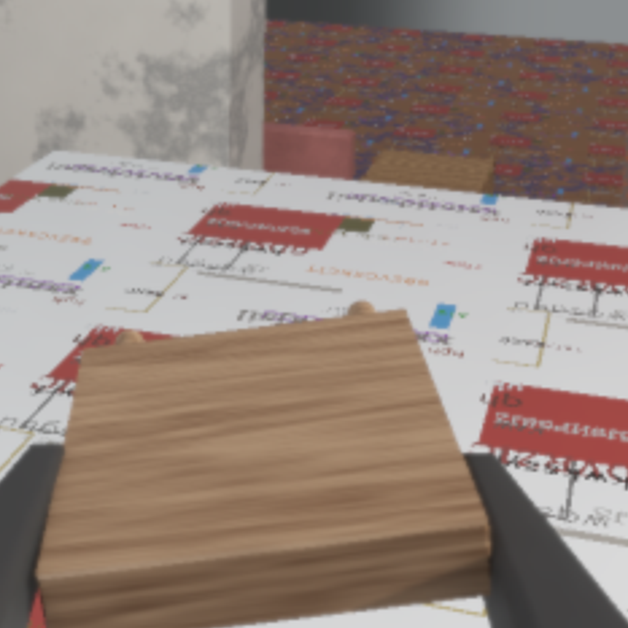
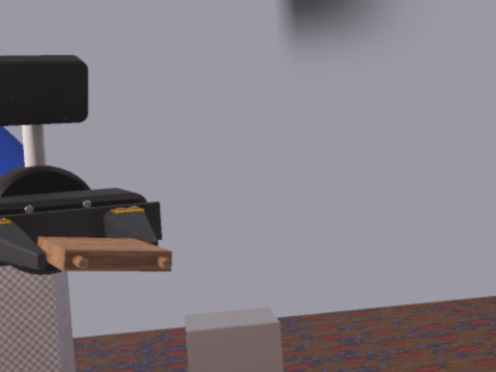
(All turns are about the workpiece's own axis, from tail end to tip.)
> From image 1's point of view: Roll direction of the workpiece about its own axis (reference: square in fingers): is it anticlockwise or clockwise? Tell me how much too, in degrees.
anticlockwise, 8 degrees
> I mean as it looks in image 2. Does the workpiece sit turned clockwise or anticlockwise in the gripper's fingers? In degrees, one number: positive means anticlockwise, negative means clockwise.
-8
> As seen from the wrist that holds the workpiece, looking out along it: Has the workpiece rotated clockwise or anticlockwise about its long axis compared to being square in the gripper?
anticlockwise
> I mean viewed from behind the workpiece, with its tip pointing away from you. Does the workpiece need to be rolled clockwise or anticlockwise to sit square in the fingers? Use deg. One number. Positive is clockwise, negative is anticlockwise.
8
